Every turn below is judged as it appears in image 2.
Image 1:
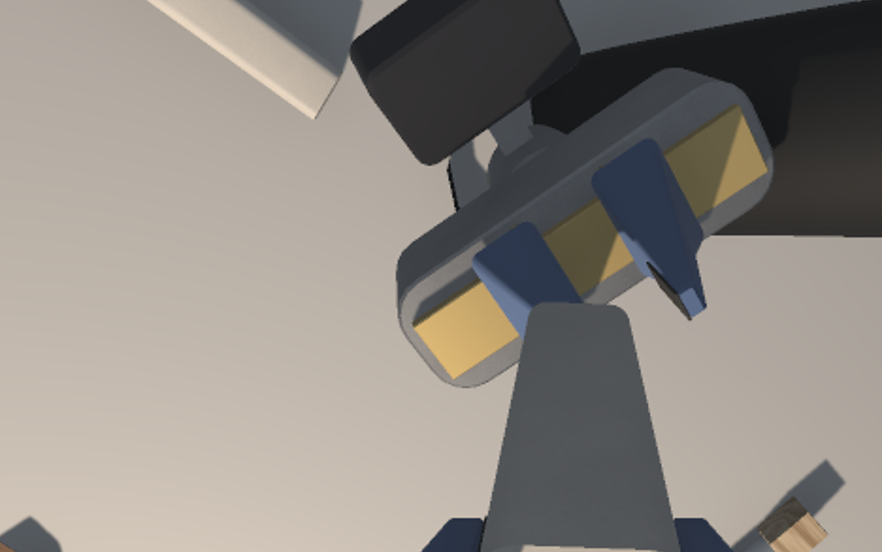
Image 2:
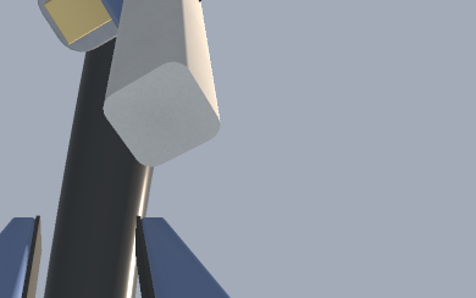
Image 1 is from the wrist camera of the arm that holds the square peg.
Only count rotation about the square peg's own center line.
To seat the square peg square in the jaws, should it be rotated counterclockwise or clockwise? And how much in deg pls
2° clockwise

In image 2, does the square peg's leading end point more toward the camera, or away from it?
toward
